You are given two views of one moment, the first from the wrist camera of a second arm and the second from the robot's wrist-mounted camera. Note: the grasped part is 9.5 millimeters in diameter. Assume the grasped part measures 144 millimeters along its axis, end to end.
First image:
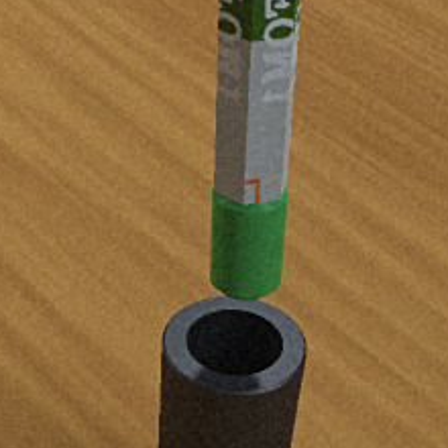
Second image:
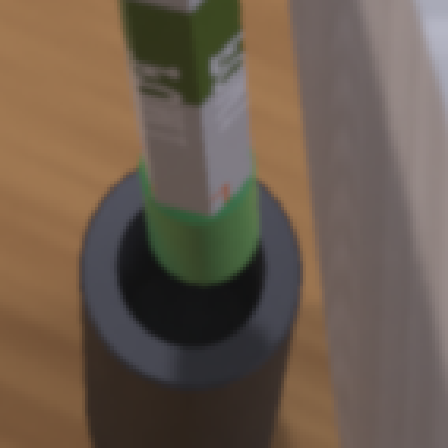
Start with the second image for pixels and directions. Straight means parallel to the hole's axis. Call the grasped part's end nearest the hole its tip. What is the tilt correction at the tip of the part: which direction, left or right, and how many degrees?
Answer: Left, 5°
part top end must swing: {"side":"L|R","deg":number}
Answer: {"side":"R","deg":5}
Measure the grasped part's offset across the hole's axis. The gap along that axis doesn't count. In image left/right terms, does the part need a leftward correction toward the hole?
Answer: Yes
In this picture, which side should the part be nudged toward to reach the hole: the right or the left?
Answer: It should be nudged toward the left.
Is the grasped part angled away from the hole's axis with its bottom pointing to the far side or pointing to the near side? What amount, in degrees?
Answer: 3° to the near side
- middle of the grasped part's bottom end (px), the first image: (245, 283)
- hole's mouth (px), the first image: (234, 341)
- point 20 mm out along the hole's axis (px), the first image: (246, 223)
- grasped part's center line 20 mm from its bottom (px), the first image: (252, 143)
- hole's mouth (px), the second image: (190, 266)
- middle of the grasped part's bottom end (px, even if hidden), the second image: (204, 231)
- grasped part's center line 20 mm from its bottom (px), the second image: (192, 130)
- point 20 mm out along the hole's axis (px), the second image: (196, 188)
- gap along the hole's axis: 11.1 mm
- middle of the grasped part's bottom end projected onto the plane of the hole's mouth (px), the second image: (201, 273)
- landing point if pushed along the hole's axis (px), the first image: (238, 346)
